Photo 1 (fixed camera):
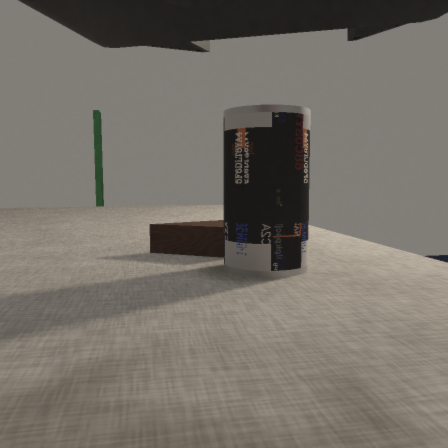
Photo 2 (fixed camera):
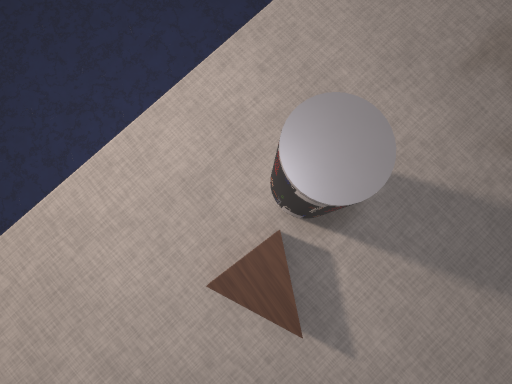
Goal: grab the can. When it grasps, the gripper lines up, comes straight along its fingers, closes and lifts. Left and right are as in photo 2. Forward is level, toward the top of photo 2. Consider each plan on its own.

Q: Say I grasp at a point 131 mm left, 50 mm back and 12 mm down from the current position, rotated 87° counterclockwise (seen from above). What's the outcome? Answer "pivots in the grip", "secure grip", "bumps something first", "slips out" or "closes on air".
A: slips out

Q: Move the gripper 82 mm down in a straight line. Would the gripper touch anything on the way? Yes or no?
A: No
